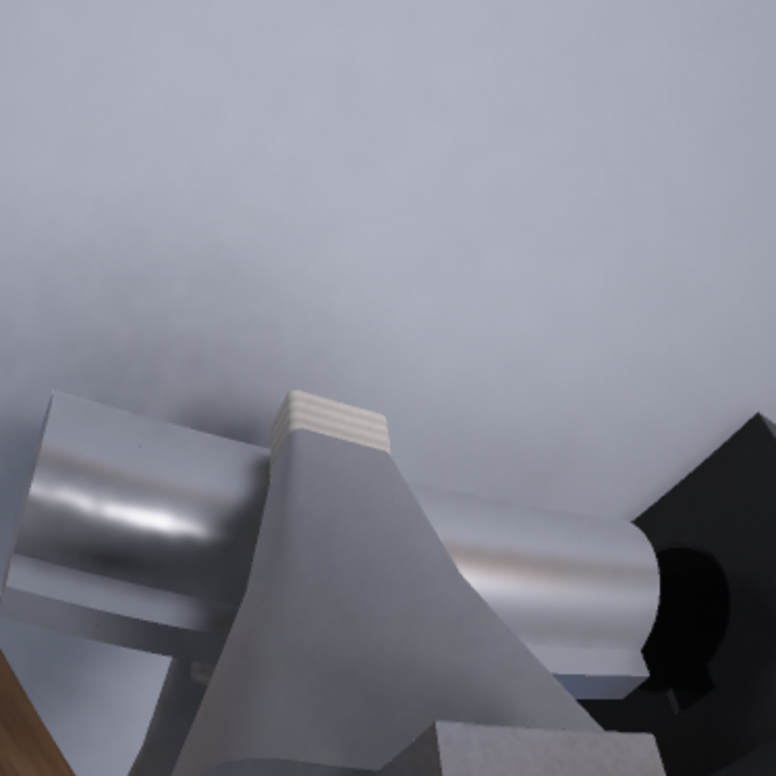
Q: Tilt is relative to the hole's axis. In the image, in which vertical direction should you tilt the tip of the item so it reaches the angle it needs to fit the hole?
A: Down
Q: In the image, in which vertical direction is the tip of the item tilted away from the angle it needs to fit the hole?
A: Up
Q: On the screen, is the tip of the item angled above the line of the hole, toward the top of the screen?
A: Yes
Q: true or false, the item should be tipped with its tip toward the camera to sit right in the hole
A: false
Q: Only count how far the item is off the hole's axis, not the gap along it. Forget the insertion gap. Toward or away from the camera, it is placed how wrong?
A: Too much toward the camera
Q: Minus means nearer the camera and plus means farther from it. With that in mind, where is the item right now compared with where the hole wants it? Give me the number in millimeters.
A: -1.7 mm
